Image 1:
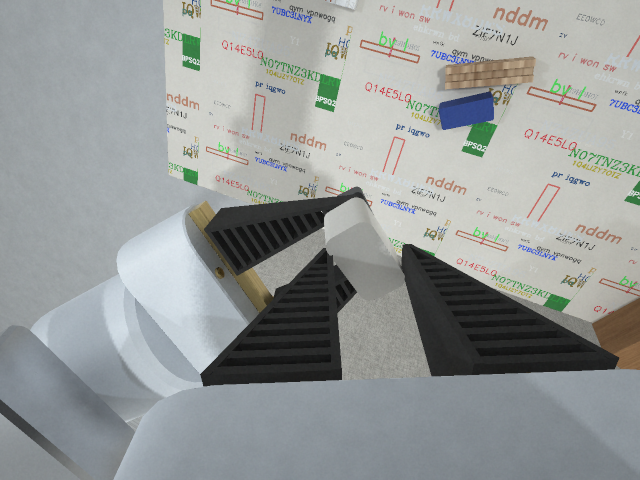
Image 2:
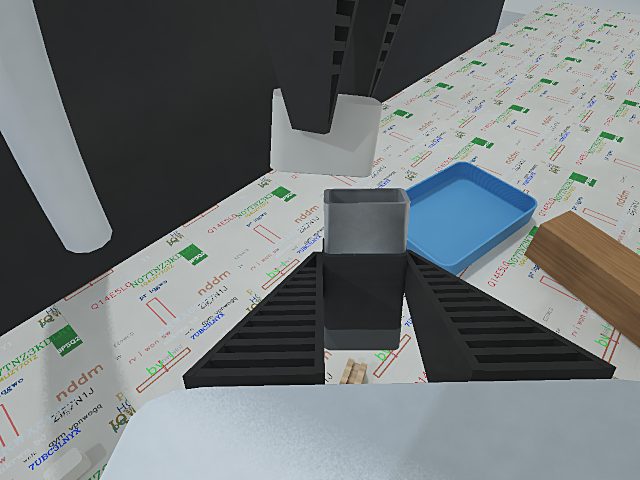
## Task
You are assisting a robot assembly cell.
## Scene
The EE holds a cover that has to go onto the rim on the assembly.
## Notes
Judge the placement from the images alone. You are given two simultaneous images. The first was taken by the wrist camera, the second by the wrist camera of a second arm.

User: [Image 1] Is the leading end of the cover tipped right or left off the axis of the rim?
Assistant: Left
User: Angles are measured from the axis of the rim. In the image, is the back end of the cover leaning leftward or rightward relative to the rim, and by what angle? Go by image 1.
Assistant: Rightward, 2°
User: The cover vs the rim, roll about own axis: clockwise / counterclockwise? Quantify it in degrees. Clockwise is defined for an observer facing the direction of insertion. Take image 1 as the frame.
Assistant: 6 degrees counterclockwise
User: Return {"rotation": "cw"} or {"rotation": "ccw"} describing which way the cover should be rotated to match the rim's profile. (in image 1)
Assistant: {"rotation": "cw"}
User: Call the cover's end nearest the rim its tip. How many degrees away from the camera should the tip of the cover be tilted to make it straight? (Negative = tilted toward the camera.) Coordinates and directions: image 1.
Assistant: 7°
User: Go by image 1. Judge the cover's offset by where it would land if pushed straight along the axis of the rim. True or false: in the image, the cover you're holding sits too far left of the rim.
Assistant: True
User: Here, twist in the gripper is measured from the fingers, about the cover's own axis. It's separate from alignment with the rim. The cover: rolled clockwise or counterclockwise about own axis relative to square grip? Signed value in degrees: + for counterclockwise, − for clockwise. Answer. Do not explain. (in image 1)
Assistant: 30
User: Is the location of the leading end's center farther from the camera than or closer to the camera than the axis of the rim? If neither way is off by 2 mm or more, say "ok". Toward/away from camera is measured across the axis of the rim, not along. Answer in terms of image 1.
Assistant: Closer
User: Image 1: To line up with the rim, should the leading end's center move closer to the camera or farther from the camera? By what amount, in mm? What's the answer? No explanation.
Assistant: 13 mm farther
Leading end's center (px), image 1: x=359, y=235
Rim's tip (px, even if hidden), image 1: x=366, y=257
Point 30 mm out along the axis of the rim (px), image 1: x=374, y=300
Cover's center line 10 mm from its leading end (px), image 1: x=363, y=250
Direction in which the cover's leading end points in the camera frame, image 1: [-0.03, -0.49, 0.87]
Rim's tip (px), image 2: x=365, y=195
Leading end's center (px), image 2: x=320, y=165
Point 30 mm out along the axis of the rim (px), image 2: x=369, y=77
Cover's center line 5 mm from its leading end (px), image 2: x=322, y=147
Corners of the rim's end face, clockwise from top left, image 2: x=324, y=188, x=403, y=187, x=411, y=203, x=323, y=204
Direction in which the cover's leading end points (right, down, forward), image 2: [-0.10, 0.88, 0.47]
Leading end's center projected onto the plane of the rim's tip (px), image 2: x=320, y=192
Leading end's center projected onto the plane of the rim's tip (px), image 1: x=358, y=226
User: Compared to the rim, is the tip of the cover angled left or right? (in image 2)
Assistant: Left.
